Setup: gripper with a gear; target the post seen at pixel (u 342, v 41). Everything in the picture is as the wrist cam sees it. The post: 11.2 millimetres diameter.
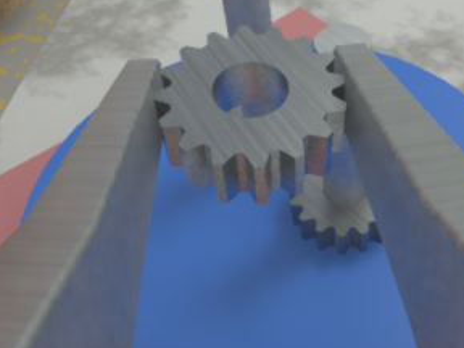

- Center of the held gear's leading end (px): [253, 129]
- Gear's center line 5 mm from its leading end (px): [251, 109]
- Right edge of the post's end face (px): [370, 38]
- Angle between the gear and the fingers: 68°
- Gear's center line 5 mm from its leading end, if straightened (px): [249, 108]
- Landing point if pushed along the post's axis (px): [257, 149]
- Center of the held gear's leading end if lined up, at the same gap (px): [342, 21]

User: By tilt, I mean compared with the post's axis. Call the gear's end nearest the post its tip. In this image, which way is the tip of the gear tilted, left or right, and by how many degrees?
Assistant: Left, 4 degrees

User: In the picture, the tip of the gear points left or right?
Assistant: left

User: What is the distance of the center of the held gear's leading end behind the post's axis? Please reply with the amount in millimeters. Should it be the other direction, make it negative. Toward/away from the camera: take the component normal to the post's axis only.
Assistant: -25

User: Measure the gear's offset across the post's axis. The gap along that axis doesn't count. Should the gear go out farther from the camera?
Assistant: Yes

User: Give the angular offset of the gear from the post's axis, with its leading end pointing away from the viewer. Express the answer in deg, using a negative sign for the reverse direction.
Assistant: 2

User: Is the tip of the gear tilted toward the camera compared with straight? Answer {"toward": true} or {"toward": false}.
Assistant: {"toward": false}
